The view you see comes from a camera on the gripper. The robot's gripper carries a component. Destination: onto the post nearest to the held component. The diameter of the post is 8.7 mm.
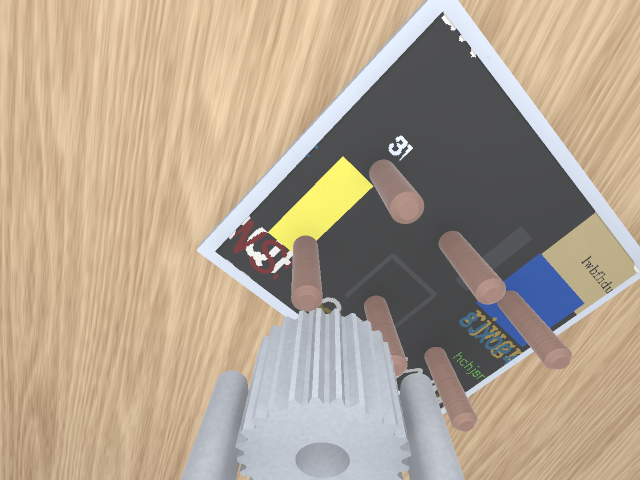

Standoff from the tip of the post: 24.9 mm
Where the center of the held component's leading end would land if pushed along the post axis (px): (319, 298)
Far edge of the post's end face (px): (307, 309)
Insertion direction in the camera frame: [-0.05, -0.43, 0.90]
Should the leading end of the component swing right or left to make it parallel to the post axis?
Left
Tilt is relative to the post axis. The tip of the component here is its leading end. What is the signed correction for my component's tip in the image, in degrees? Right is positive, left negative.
-3.9°
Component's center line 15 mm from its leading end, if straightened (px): (328, 421)
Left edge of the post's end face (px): (298, 302)
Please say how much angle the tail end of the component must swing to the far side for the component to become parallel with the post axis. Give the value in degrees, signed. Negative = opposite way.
-0.5
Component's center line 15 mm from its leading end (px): (323, 422)
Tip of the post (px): (307, 302)
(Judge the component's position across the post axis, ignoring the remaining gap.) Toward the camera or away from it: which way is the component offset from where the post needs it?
Toward
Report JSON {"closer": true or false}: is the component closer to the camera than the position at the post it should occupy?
{"closer": true}
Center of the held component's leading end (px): (324, 363)
